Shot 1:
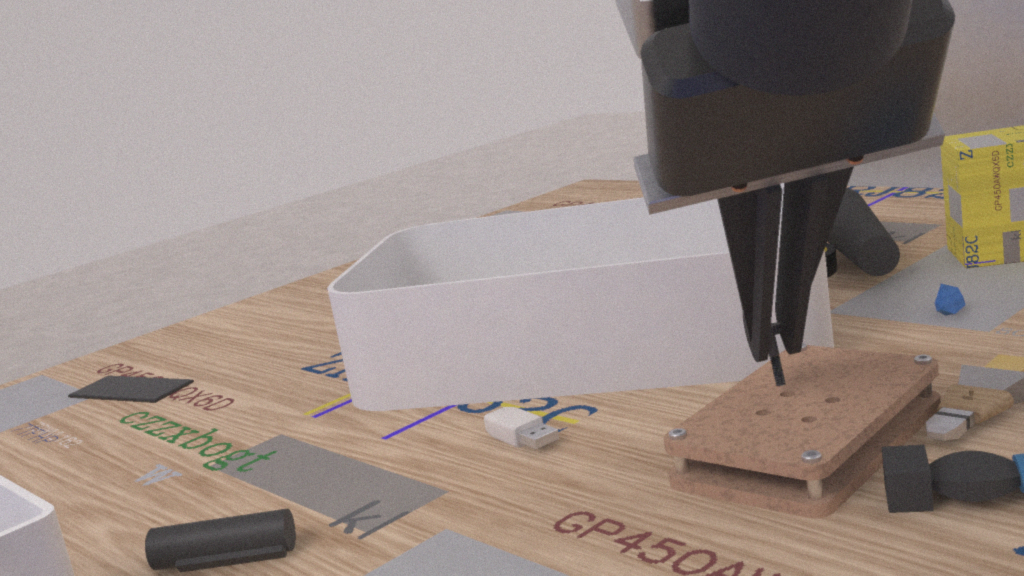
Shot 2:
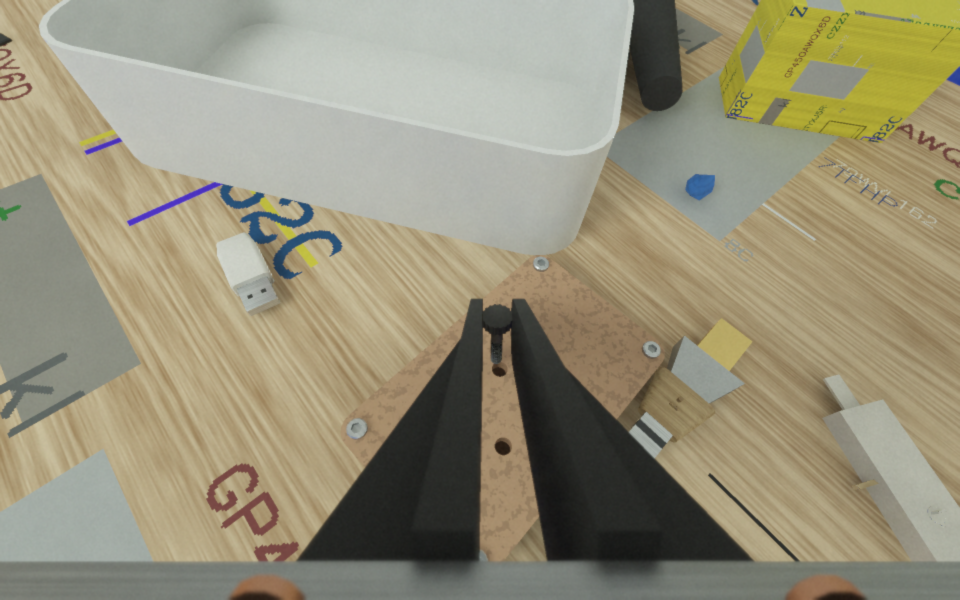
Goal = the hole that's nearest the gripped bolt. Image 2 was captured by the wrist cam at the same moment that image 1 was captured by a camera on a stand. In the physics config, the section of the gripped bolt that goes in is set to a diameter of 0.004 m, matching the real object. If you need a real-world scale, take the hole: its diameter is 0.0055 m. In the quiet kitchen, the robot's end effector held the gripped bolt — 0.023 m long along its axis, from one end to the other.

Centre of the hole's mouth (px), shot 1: (787,394)
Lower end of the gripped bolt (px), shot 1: (781,385)
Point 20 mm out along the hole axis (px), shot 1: (781,343)
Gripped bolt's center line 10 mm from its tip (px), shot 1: (775,359)
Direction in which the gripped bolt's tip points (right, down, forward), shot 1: [0.23, 0.97, 0.07]
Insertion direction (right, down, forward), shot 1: [0.17, 0.95, 0.27]
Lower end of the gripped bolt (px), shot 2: (496,359)
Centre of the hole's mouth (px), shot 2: (499,369)
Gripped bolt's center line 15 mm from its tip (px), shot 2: (496,332)
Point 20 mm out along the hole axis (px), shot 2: (505,344)
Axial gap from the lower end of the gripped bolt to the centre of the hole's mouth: 3.0 mm
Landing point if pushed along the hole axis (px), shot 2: (495,362)
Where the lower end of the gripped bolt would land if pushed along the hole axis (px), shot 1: (781,392)

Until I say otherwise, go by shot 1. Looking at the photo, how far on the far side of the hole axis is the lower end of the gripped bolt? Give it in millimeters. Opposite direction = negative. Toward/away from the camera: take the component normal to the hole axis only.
1.9

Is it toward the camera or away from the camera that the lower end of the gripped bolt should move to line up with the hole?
Toward

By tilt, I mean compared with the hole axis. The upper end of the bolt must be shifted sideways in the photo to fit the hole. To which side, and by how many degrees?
Right, 6°

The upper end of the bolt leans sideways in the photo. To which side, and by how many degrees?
Left, 6°

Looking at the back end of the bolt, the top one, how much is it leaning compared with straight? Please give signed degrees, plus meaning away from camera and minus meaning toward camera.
+11°

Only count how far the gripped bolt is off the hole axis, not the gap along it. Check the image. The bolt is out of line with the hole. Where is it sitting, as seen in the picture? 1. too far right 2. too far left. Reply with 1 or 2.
2

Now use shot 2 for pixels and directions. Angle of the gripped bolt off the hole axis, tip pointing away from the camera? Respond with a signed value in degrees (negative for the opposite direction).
-11

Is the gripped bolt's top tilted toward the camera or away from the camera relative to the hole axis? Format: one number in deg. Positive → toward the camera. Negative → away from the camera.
-11
